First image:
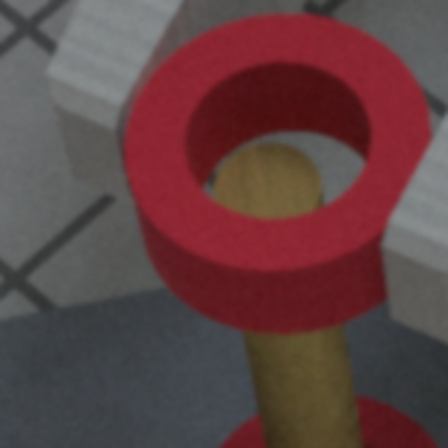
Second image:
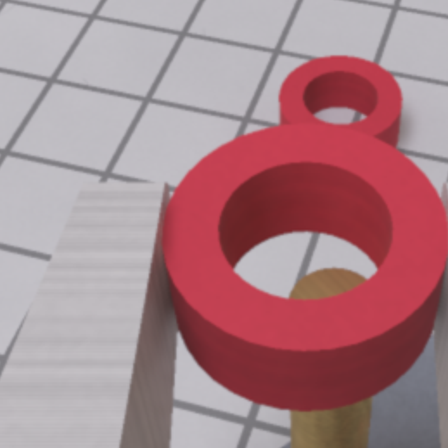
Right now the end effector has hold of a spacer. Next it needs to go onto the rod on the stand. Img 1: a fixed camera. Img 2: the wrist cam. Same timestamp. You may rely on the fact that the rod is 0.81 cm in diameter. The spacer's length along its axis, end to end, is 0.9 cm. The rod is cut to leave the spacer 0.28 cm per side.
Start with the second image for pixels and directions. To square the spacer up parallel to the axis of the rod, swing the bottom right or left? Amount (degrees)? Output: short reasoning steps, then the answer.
Bottom at (305, 295)
10 mm back along its center line: (305, 222)
If it were straight, that would be at (305, 221)
The difference has a component of 0.2 px right
At about 12.85 px/mm, that's 0.2 / 12.85 = 0.0 mm
Its top leans asin(0.0 / 10) = 0° that way
=> 0 degrees

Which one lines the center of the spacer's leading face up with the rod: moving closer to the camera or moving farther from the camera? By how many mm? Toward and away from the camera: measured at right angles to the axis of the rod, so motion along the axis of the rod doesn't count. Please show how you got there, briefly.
The second image: bottom at (305, 295), rod at (334, 305)
The first image: bottom at (289, 207), rod at (267, 187)
Let g be the gap along the axis, d the offset away from the second image's camera, and s the offset to the right in the second image
s ≈ -2.5 mm
In the second image it looks 0.8 mm out along the axis: 0.56 g + 0.83 d + 0.02 s = 0.8
In the first image it looks -1.8 mm out along the axis: 0.54 g - 0.65 d + 0.54 s = -1.8
Solving: g = 0.2 mm, d = 0.9 mm
=> 0.9 mm closer

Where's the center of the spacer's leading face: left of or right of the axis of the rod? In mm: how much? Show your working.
Bottom at (305, 295), rod at (334, 305)
Gap along the axis ≈ 0.2 mm
Pushed straight on, it lands at (305, 296)
Its miss has a component of 29.0 px left
Scale that way ≈ 11.69 px/mm
Offset = 29.0 / 11.69 = 2.5 mm
=> 2.5 mm left
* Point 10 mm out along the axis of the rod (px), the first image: (254, 115)
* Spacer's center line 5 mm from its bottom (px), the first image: (283, 172)
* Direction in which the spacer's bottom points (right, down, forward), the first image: [0.01, 0.53, 0.85]
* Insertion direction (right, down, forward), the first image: [0.01, 0.52, 0.85]
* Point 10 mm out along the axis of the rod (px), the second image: (337, 233)
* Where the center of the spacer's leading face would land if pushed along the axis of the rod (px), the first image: (289, 209)
